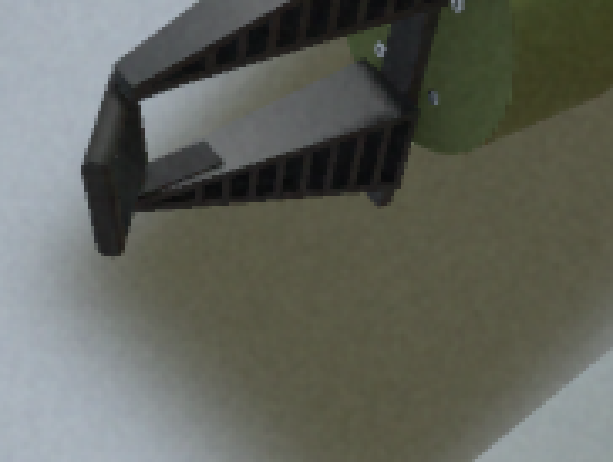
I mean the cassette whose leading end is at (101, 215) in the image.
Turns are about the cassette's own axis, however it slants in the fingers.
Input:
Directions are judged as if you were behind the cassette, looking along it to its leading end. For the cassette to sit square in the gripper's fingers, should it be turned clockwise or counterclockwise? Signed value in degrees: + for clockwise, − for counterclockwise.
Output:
-8
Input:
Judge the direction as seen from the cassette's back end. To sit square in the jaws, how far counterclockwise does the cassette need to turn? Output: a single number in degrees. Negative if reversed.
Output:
8
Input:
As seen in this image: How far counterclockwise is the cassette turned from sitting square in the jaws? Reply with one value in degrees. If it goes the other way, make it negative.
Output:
8
